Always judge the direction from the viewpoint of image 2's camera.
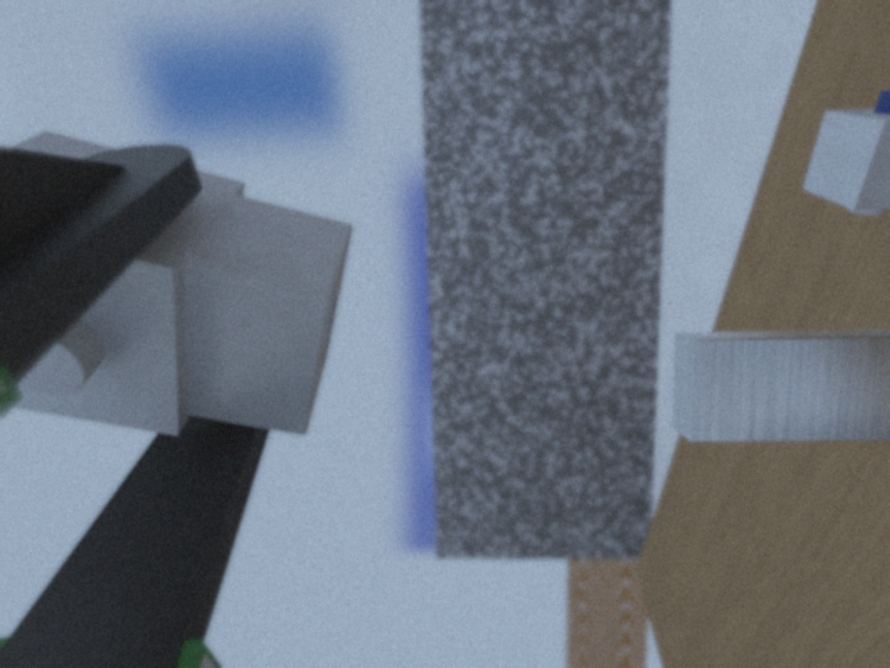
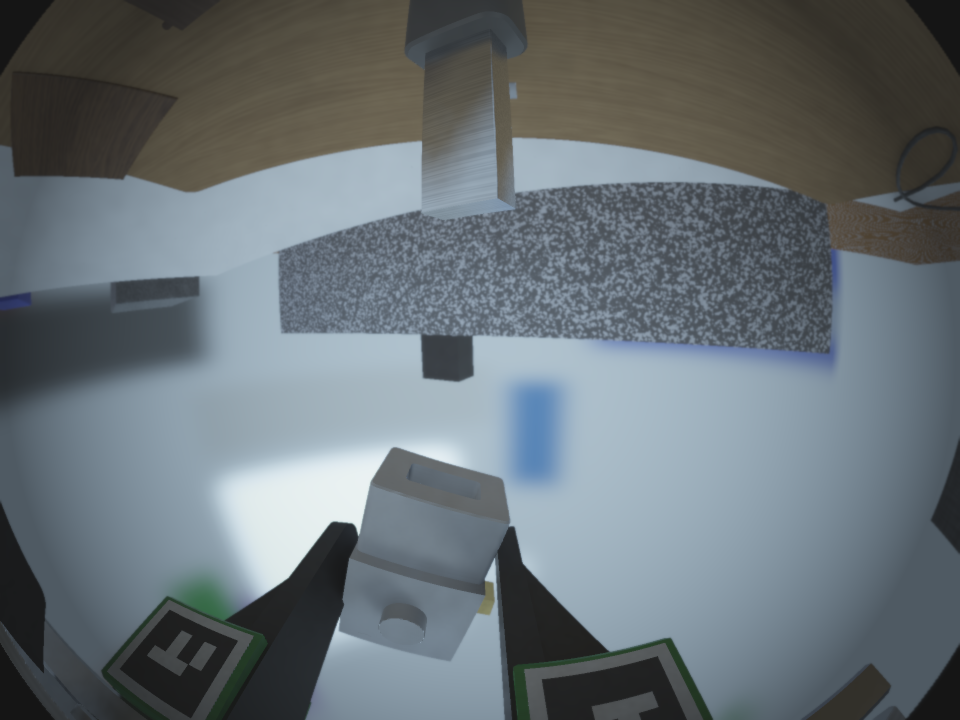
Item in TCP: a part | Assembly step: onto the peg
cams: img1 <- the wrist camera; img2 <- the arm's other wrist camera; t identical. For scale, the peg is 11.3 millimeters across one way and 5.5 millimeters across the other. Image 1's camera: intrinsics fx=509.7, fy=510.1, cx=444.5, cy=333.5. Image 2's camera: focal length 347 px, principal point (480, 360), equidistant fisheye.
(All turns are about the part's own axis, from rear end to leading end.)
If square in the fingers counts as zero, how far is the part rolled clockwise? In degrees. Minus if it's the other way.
-0.4
